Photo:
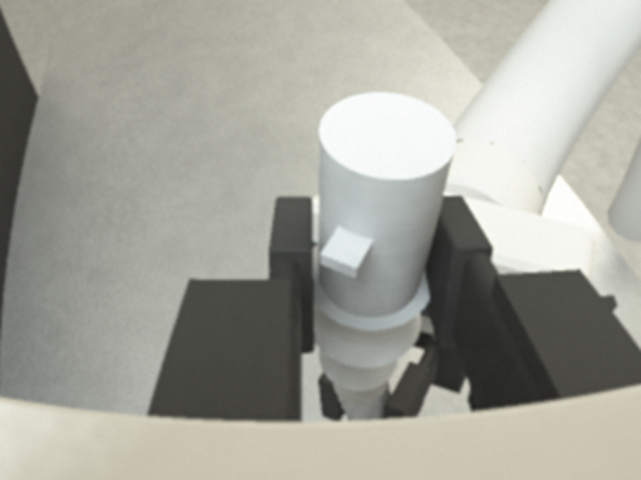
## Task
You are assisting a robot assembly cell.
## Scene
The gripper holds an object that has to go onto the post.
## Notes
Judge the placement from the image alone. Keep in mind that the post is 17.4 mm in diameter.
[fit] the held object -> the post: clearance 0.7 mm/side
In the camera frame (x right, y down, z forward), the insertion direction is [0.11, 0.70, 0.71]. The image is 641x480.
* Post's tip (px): (360, 379)
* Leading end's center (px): (358, 354)
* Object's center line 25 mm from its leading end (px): (364, 309)
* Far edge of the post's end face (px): (353, 356)
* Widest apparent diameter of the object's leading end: 80 px
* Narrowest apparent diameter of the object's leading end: 69 px
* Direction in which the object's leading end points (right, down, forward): [-0.07, 0.72, 0.69]
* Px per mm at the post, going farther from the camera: 2.8
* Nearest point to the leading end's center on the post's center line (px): (352, 353)
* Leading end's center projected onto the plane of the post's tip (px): (366, 381)
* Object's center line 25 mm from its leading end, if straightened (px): (346, 311)
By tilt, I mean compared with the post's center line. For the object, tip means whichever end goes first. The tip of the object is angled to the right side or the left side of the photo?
It is angled to the left side.
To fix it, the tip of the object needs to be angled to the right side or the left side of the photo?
It needs to be angled to the right side.
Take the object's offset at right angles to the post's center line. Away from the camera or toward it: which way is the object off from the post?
toward
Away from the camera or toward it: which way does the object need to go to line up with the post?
away
